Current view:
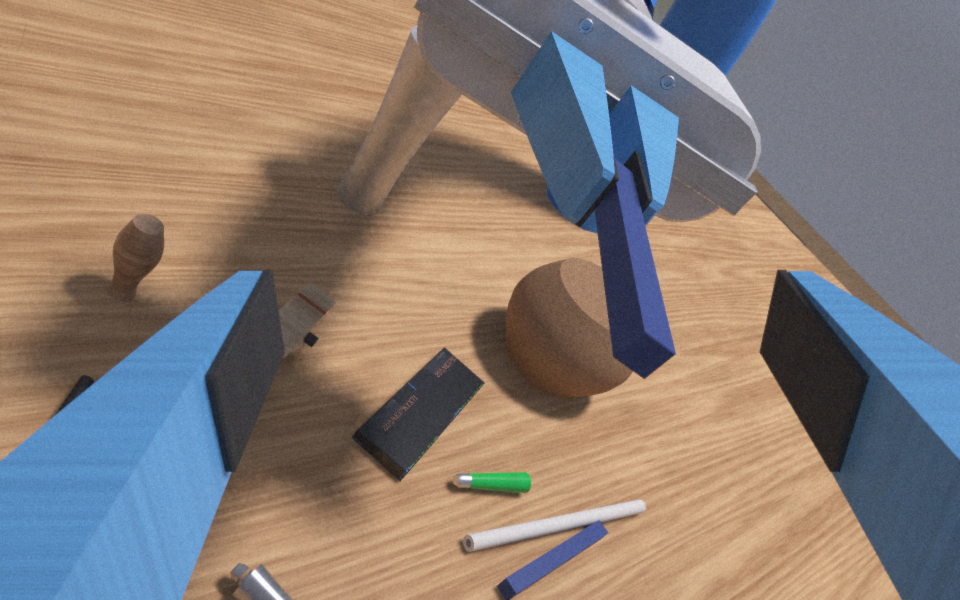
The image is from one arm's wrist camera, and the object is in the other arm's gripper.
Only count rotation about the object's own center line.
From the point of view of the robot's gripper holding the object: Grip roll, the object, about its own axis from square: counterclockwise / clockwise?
counterclockwise

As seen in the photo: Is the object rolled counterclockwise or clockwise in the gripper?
clockwise

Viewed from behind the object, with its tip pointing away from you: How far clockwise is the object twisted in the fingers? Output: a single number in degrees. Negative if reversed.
-6.4
